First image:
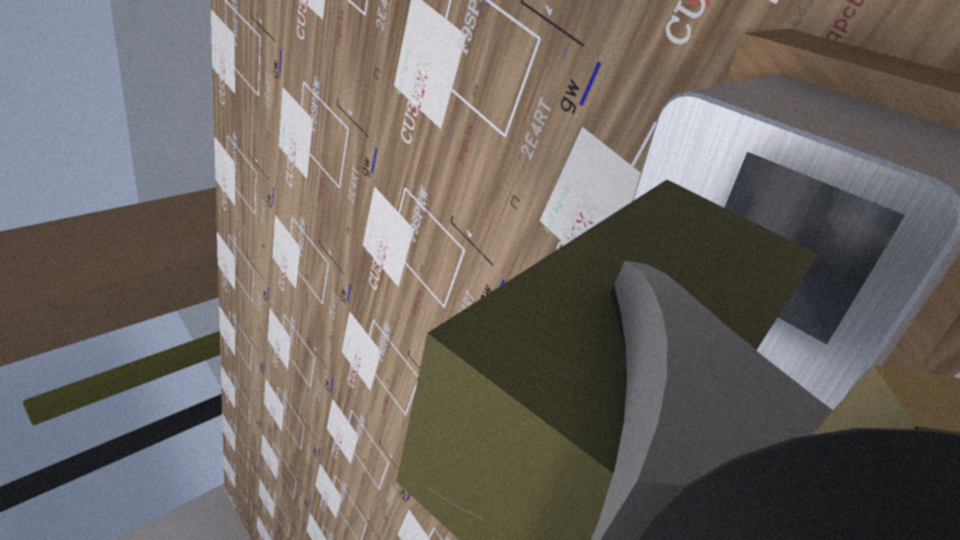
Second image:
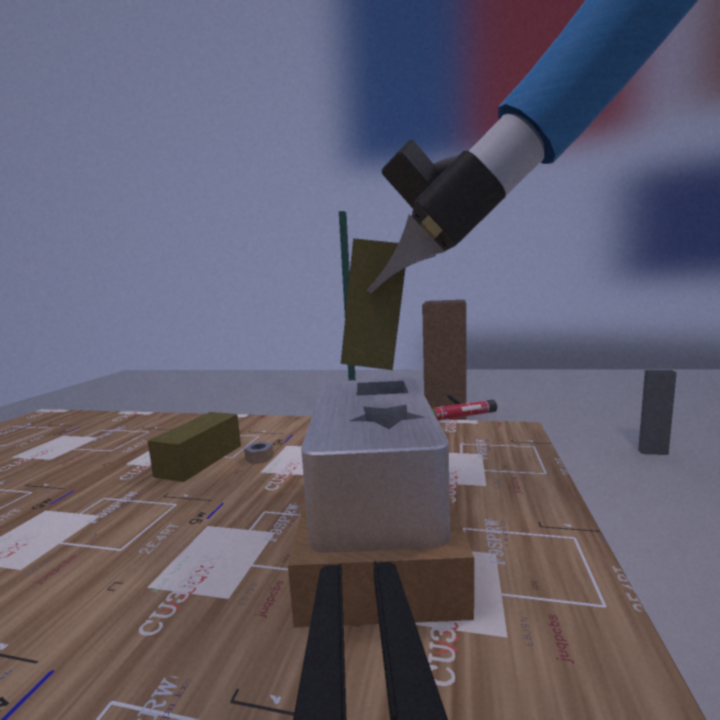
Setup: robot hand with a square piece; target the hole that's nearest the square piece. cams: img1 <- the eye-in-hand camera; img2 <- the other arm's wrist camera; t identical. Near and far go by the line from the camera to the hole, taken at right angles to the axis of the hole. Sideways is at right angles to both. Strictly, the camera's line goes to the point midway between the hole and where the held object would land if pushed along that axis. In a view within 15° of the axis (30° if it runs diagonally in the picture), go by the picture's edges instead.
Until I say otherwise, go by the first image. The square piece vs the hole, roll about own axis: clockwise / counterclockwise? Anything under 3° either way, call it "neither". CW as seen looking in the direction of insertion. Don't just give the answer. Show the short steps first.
Across its tip, its midline runs from (639, 241) to (775, 317)
Matched to the hole, that would run from (637, 246) to (779, 311)
So it's rolled about 5° clockwise
Answer: clockwise

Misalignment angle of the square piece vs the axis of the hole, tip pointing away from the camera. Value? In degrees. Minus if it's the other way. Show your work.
Tip at (704, 277)
50 mm back along its center line: (616, 368)
If it were straight, that would be at (584, 348)
The difference has a component of 13.8 px toward the camera
At about 3.4 px/mm, that's 13.8 / 3.4 = 4.1 mm
Its rear end leans asin(4.1 / 50) = 5° that way, so its tip points away from the camera
Answer: 5

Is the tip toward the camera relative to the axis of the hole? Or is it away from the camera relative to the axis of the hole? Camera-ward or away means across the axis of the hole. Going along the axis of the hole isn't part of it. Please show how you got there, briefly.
The first image: tip at (704, 277), hole at (786, 247)
The second image: tip at (368, 362), hole at (381, 387)
Let g be the gap along the axis, d the offset away from the first image's camera, and s the offset downward in the first image
s ≈ -4.9 mm
In the first image it looks 19.9 mm out along the axis: 0.45 g + 0.89 d + 0.03 s = 19.9
In the second image it looks 20.2 mm out along the axis: 0.97 g - 0.23 d - 0.12 s = 20.2
Solving: g = 22.8 mm, d = 11.0 mm
Answer: away

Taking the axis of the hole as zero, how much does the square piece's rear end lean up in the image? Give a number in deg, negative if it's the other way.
-8
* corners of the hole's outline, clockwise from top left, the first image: (747, 151), (905, 215), (826, 344), (697, 272)
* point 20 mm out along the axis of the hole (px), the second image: (380, 363)
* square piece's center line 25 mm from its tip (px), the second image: (372, 330)
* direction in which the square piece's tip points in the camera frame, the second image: [-0.11, 0.98, 0.19]
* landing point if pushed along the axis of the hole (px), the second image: (369, 390)
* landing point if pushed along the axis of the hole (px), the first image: (744, 253)

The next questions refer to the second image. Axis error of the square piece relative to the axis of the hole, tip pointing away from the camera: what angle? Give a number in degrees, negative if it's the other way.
0
